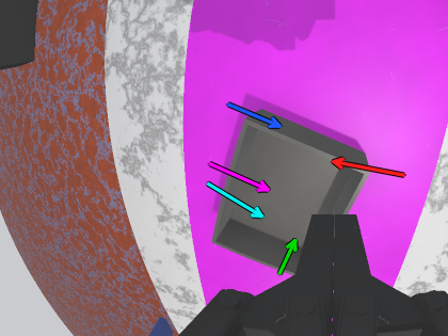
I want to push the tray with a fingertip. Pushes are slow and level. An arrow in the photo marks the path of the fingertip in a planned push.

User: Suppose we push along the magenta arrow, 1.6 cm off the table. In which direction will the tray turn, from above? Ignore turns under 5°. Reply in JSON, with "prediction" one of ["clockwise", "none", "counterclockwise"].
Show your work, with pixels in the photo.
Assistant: The push goes from (210, 164) to (267, 189).
In the photo, it goes mostly right.
The center of mass is at (285, 196).
The push's line passes through the center of mass.
Pushing right, through the center of mass, slides it with almost no turn.
Answer: {"prediction": "none"}
